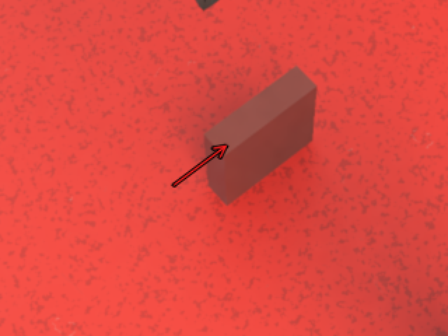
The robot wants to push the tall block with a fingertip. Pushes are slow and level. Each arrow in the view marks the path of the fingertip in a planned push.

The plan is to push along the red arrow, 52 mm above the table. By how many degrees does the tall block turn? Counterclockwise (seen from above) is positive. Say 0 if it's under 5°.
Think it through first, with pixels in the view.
The push goes from (173, 185) to (225, 146).
In the view, it goes mostly right.
The center of mass is at (260, 137). Projected to the push's height, it's at (260, 120).
The push's line passes through the center of mass.
Pushing right, through the center of mass, slides it with almost no turn.
Answer: 0
